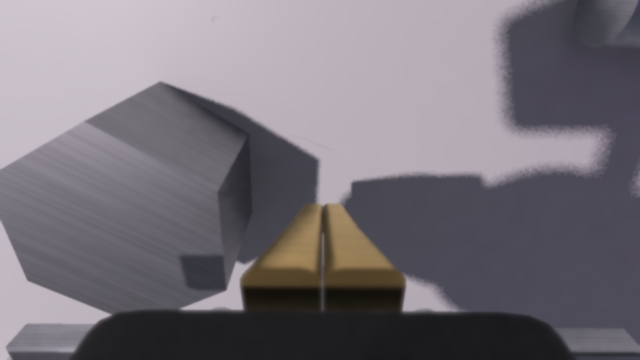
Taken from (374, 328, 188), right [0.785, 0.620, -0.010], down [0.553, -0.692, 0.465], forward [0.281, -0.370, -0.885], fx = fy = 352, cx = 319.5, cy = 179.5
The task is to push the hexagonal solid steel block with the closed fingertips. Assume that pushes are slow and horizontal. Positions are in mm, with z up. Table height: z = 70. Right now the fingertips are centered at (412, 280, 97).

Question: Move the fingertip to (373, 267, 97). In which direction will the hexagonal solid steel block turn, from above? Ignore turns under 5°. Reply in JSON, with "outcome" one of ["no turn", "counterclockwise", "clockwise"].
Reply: {"outcome": "counterclockwise"}
